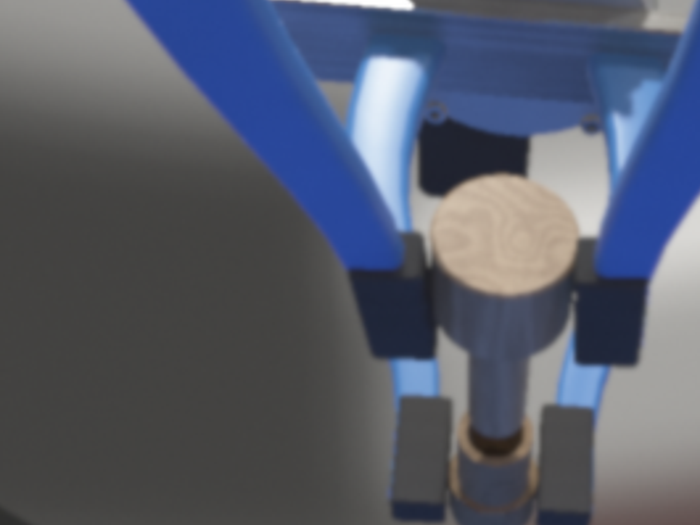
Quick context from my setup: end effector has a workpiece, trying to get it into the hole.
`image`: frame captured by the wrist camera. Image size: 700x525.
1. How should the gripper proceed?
It's lined up and straight, so push it straight in.
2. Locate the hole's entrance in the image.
(495, 432)
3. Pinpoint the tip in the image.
(496, 415)
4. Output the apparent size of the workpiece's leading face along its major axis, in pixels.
43
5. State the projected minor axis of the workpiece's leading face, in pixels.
37
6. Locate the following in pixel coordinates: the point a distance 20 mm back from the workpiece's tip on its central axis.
(500, 343)
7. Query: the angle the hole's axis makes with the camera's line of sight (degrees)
30
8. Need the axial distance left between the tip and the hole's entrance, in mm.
5.2
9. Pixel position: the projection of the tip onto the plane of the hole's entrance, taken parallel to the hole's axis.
(495, 432)
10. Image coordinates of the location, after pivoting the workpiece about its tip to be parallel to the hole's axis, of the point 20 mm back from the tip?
(500, 343)
